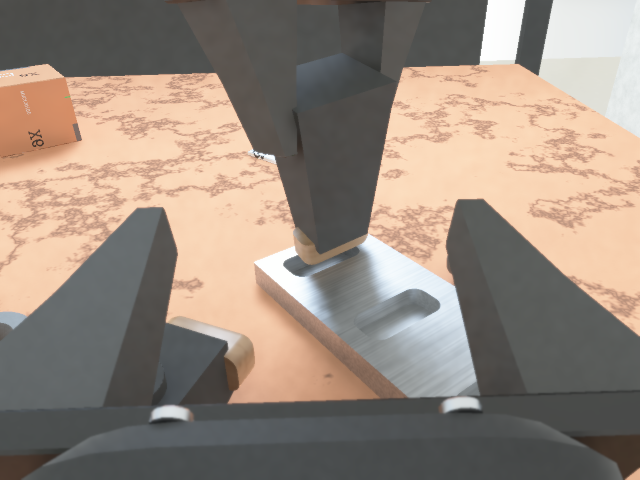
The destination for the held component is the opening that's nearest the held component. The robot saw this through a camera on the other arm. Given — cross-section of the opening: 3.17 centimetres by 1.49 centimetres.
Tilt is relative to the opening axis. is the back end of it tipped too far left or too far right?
left
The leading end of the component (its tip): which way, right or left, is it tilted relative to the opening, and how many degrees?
Right, 2°
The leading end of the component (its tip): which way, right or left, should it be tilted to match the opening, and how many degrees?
Left, 2°
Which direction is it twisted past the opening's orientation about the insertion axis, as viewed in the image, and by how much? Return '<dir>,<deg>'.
clockwise,6
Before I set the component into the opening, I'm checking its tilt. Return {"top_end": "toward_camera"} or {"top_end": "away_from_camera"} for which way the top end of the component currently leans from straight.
{"top_end": "toward_camera"}
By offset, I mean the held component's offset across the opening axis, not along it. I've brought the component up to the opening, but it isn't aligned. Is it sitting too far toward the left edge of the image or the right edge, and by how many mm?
The right edge, 4.1 mm
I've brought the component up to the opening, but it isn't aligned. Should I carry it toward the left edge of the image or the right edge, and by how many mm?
The left edge, 4.1 mm
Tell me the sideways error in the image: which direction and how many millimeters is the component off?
Right, 4.1 mm
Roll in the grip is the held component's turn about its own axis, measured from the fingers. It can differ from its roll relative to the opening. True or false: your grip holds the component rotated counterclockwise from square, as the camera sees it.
False
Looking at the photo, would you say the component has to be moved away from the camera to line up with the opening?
No
